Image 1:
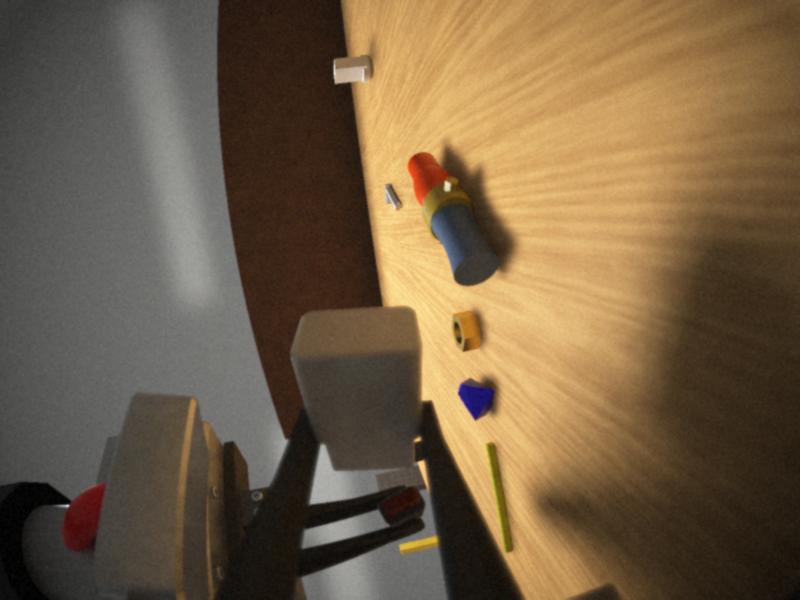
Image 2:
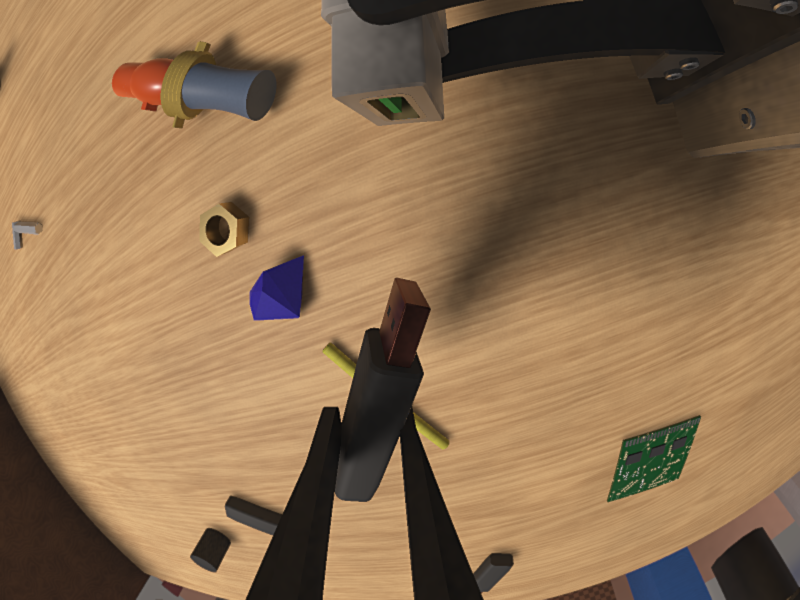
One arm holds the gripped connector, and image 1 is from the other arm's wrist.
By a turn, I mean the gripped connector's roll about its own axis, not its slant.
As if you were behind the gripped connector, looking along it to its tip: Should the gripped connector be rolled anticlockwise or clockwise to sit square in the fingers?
anticlockwise

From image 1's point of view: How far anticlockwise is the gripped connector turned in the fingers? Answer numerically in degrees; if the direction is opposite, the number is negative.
6.1
